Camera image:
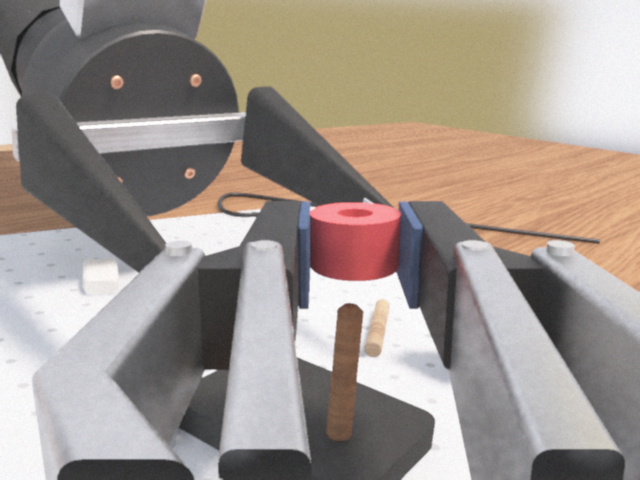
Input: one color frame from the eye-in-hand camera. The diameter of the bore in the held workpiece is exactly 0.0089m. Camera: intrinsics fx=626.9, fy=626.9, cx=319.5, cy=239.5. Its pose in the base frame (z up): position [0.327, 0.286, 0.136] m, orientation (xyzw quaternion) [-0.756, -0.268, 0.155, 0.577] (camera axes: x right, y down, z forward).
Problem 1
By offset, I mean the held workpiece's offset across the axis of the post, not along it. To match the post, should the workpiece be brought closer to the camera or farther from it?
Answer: Closer
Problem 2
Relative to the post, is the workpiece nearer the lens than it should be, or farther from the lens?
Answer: Farther
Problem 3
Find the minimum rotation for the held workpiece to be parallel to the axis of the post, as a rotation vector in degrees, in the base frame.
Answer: [-2, 4, 0]
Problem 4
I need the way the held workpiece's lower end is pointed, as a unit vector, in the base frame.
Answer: [0.06, 0.04, -1.00]
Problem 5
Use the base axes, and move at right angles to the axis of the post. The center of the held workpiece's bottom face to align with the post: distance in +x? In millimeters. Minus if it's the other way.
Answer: +1.7
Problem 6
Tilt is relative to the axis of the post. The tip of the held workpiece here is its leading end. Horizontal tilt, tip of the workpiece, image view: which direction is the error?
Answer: Right
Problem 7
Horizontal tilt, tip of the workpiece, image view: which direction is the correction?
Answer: Left
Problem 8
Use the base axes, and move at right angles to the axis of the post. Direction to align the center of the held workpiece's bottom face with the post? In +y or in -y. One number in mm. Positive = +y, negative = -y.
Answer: -2.6
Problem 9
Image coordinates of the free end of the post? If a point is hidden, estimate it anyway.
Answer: (351, 305)
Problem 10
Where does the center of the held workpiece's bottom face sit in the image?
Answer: (354, 266)
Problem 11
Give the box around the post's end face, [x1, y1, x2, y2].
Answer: [343, 302, 358, 308]
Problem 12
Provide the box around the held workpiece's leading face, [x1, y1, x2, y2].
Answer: [310, 253, 398, 281]
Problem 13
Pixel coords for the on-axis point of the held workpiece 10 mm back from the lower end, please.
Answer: (354, 228)
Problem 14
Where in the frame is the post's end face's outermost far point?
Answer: (351, 302)
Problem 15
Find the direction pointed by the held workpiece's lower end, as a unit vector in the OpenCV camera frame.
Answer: [0.00, 0.96, 0.28]
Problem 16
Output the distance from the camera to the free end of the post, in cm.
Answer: 15.9 cm
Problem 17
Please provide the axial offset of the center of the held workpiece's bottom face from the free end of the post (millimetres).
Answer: 9.4
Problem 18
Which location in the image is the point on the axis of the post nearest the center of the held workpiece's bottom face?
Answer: (354, 270)
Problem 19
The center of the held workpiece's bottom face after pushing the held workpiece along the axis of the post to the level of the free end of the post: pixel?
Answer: (351, 301)
